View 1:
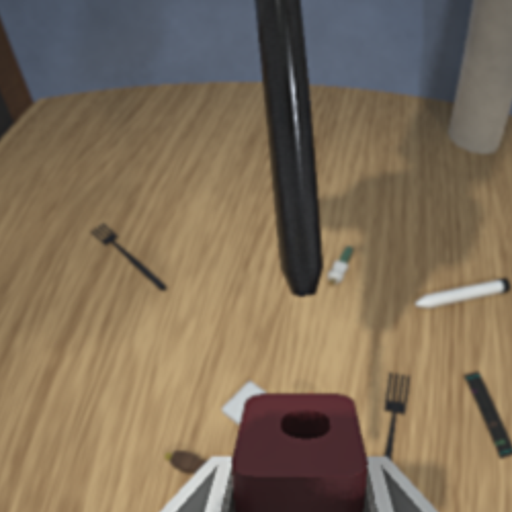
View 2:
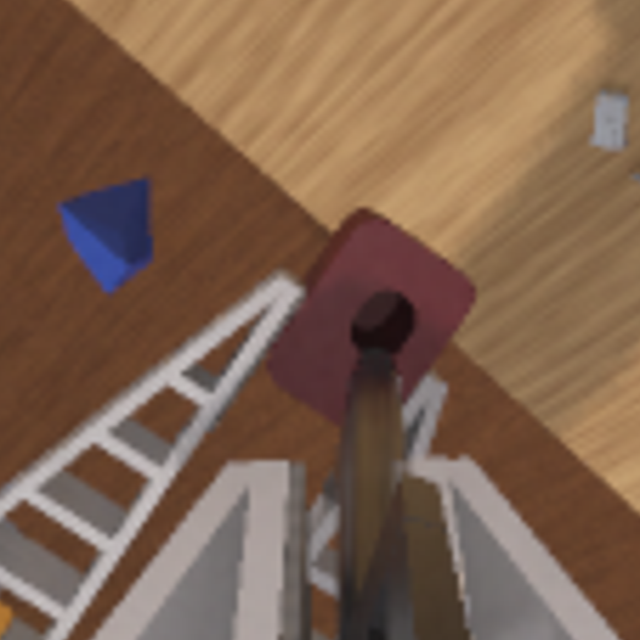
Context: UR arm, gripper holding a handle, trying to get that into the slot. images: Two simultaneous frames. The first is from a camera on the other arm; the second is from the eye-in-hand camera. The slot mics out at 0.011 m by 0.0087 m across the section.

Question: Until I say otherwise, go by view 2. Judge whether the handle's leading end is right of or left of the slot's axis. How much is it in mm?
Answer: Left, 3 mm
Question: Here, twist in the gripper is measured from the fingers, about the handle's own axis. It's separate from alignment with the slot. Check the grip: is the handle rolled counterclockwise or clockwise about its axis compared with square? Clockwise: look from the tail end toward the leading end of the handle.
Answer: Clockwise
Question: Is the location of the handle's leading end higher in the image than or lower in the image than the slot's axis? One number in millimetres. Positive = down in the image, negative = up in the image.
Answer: +3
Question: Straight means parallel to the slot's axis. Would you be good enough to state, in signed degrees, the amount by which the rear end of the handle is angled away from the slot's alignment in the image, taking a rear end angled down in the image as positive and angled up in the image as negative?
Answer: -2°
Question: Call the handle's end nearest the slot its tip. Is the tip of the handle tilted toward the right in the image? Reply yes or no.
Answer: yes
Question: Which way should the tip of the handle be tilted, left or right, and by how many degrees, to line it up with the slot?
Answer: Left, 3 degrees
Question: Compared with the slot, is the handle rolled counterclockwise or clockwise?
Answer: Counterclockwise
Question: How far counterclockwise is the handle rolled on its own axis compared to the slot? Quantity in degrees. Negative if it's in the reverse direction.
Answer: +17
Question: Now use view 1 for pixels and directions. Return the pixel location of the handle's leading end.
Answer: (303, 293)
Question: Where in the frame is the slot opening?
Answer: (305, 423)
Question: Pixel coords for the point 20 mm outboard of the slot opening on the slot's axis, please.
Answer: (306, 312)
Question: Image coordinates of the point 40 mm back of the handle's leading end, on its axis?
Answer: (280, 28)
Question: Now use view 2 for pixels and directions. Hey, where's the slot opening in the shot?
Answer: (383, 324)
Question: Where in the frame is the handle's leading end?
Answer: (372, 375)
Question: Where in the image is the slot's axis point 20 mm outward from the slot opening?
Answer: (392, 344)
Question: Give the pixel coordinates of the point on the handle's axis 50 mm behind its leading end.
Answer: (370, 440)
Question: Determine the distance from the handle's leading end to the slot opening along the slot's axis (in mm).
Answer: 24 mm
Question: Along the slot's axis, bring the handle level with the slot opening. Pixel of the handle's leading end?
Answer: (363, 347)
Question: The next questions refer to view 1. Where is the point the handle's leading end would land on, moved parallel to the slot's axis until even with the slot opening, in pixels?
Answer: (303, 436)
